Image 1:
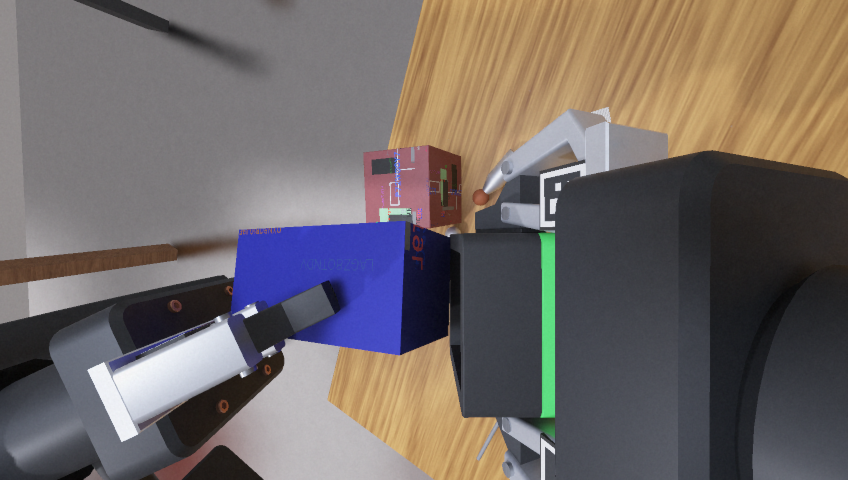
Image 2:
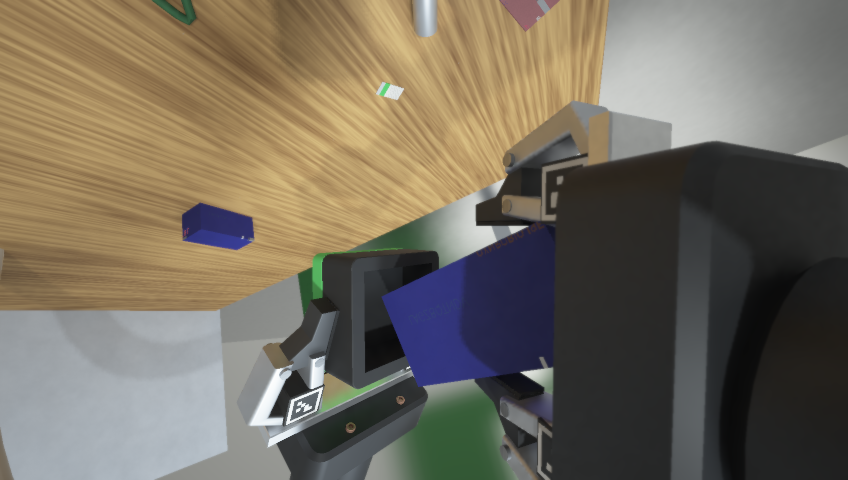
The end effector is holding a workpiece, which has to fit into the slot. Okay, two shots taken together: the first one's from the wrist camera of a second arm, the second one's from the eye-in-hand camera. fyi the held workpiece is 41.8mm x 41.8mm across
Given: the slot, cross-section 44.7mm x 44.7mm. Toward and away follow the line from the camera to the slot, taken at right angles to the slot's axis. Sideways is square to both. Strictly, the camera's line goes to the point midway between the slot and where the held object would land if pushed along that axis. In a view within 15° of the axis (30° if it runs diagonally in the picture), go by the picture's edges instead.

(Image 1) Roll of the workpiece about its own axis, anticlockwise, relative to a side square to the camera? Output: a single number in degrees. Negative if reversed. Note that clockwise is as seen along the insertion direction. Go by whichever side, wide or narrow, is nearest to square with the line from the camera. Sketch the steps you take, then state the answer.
Across its leading end, its midline runs from (428, 344) to (431, 230)
Square to the camera, that would run from (427, 344) to (432, 230)
So it's rolled about 1° clockwise
Answer: -1

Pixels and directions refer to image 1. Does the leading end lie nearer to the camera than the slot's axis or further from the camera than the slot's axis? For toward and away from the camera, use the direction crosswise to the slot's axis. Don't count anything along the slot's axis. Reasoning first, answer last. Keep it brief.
Image 1: leading end at (429, 286), slot at (454, 307)
Image 2: leading end at (429, 323), slot at (401, 312)
Let g be the gap along the axis, d the offset away from image 1's camera, and s the offset downward in image 1
s ≈ -8.1 mm
In image 1 it looks 8.9 mm out along the axis: 1.0 g + 0.08 d = 8.9
In image 2 it looks 1.9 mm across the axis (down is positive): -0.85 d + 0.53 s = 1.9
Solving: g = 9.5 mm, d = -7.3 mm
Answer: Nearer

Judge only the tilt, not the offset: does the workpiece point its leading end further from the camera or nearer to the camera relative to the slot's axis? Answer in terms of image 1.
Nearer

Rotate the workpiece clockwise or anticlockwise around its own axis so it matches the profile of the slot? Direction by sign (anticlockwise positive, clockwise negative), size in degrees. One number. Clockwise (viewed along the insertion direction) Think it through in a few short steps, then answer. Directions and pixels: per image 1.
Across its leading end, its midline runs from (428, 344) to (431, 230)
Matched to the slot, that would run from (431, 342) to (428, 229)
So it's rolled about 8° anticlockwise
Answer: -8

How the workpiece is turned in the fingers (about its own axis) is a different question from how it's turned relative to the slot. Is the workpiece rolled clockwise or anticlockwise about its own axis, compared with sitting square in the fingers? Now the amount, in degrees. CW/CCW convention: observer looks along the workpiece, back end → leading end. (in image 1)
Anticlockwise, 8°

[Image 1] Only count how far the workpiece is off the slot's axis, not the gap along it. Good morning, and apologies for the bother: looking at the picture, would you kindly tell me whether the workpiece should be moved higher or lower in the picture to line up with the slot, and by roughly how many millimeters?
Lower, by 8.1 mm
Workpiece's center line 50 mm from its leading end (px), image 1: (325, 281)
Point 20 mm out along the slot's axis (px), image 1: (403, 307)
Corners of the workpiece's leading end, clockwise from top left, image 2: (381, 296), (437, 273), (469, 346), (418, 386)
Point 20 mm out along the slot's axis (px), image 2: (432, 320)
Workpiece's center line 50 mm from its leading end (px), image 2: (515, 295)
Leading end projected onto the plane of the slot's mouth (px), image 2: (415, 319)
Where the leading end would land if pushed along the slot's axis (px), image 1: (455, 285)
